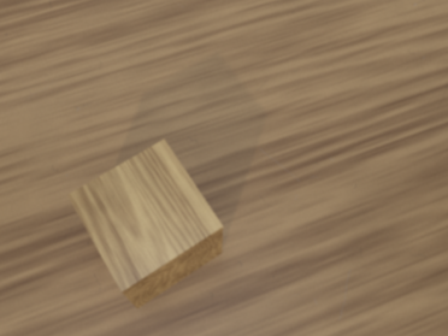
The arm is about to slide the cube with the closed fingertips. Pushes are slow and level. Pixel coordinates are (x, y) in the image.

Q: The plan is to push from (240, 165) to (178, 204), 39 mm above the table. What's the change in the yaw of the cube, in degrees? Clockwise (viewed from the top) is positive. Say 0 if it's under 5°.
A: 0

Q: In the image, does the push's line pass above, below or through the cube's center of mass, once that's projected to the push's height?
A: Through it

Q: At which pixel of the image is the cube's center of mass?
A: (150, 226)

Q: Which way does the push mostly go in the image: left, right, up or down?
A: left
